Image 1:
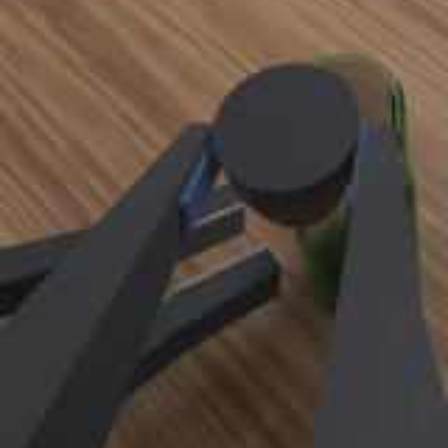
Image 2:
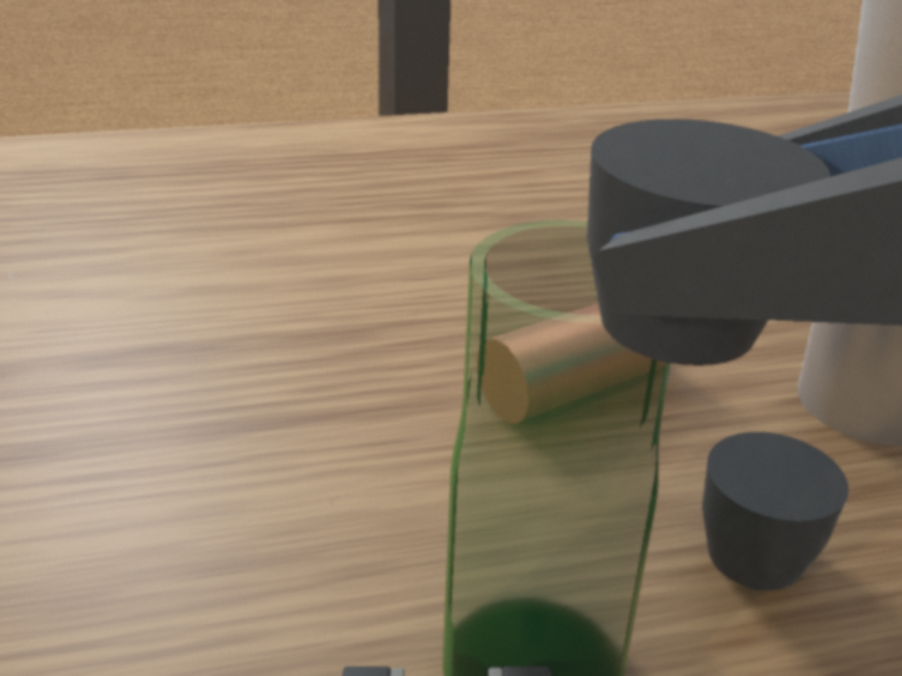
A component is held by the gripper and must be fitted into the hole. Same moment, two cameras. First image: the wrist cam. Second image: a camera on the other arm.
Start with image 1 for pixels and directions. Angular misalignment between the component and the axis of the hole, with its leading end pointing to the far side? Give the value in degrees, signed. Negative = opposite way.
0
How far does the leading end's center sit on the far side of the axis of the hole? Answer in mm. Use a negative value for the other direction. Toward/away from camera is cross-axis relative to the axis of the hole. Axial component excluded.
-17.2
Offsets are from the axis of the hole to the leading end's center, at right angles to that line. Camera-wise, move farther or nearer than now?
Farther
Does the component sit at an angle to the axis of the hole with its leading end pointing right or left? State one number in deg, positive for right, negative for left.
-1
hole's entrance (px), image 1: [337, 108]
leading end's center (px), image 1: [299, 182]
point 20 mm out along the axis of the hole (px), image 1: [329, 59]
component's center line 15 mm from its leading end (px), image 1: [292, 147]
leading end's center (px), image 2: [677, 324]
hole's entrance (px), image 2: [576, 266]
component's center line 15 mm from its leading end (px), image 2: [695, 227]
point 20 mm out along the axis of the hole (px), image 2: [590, 145]
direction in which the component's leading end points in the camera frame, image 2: [-0.04, 0.85, 0.52]
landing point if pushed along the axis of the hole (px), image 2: [677, 326]
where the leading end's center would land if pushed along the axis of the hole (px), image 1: [300, 183]
